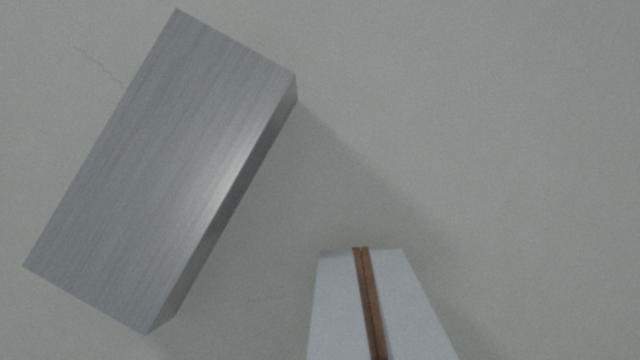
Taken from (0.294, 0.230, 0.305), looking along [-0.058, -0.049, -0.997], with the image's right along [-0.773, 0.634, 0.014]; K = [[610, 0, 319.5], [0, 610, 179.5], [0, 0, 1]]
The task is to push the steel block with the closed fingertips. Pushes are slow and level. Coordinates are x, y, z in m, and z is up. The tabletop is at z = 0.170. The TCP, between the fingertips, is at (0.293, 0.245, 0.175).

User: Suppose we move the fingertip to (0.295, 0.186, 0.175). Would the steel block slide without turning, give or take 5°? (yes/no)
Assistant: no
